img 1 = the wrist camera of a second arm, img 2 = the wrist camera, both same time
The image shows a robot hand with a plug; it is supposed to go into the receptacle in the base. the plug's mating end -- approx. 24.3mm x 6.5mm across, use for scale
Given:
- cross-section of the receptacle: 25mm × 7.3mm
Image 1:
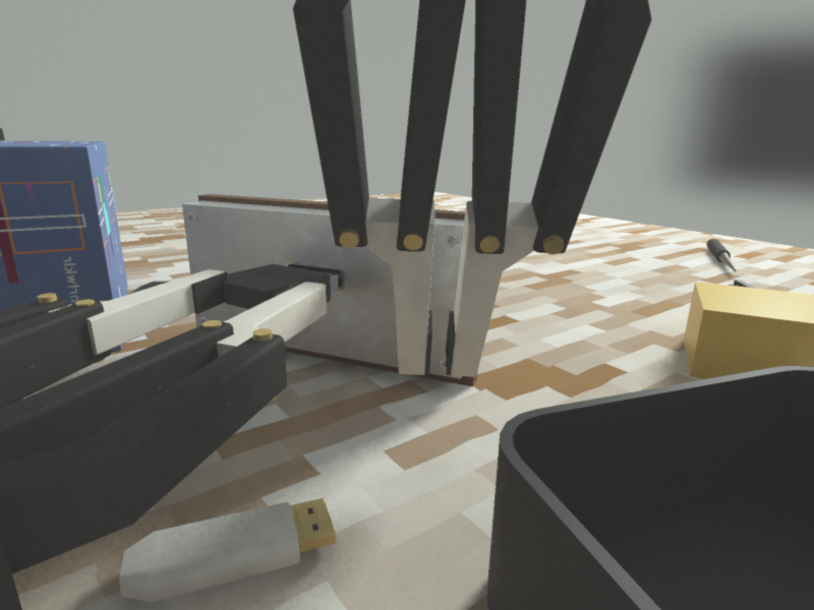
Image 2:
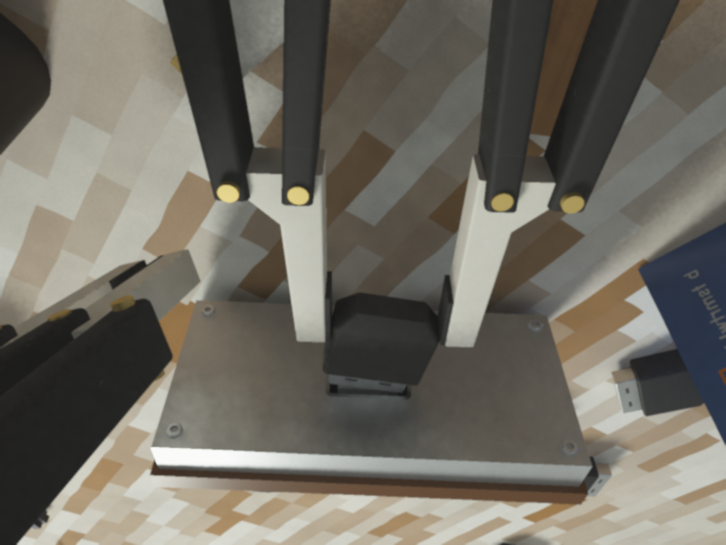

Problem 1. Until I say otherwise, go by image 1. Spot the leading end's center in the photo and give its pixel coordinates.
(314, 278)

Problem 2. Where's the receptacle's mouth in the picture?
(314, 275)

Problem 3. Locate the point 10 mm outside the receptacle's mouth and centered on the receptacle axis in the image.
(301, 281)

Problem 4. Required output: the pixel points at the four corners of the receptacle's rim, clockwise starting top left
(287, 263), (341, 270), (342, 287), (288, 280)

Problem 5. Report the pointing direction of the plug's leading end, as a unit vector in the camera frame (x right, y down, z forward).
[0.50, -0.22, 0.84]

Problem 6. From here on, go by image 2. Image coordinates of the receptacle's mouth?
(368, 385)

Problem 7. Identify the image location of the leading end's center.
(365, 379)

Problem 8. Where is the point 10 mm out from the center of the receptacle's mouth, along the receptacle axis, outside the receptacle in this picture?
(370, 366)

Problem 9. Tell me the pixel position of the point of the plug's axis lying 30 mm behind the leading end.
(387, 322)

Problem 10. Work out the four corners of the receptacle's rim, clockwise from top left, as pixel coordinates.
(330, 374), (406, 377), (407, 396), (328, 393)

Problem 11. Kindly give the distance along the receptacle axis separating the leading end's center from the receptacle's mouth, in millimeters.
2.0 mm

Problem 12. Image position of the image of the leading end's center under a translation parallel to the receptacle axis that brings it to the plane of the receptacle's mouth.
(365, 383)

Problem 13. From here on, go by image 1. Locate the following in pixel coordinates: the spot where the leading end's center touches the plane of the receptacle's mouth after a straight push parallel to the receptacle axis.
(316, 277)

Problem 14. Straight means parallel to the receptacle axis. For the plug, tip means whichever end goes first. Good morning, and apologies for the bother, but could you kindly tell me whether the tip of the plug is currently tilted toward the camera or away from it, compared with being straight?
Toward

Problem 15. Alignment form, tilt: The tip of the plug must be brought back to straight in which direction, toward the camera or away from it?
The tip must be brought back 7° away from the camera.

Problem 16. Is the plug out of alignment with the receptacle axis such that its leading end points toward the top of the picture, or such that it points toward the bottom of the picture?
Down

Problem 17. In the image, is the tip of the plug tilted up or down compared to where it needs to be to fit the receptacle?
down

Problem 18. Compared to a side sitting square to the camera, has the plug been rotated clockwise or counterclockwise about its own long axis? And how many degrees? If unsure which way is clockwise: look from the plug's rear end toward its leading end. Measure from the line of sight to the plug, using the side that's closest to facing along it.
Clockwise, 20°
